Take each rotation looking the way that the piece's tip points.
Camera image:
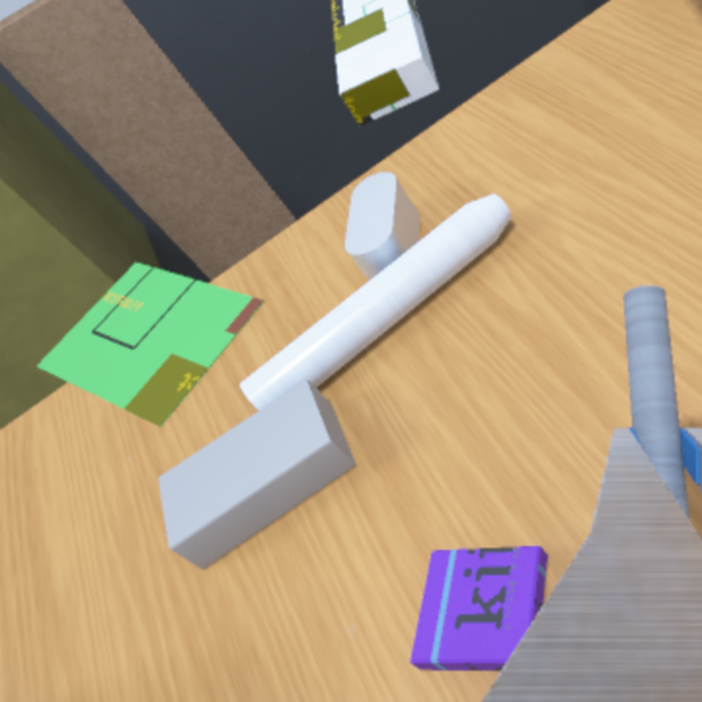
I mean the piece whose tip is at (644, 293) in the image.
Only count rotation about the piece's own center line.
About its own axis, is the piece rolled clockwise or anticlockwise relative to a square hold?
Anticlockwise
